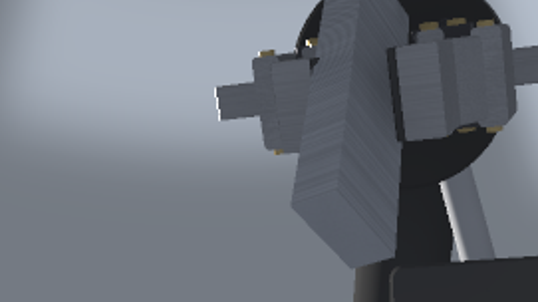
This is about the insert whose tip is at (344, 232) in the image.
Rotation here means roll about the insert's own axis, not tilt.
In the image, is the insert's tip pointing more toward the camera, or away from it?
Toward

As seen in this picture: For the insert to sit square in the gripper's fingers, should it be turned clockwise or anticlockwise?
Clockwise

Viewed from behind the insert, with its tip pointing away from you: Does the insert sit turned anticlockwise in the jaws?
No
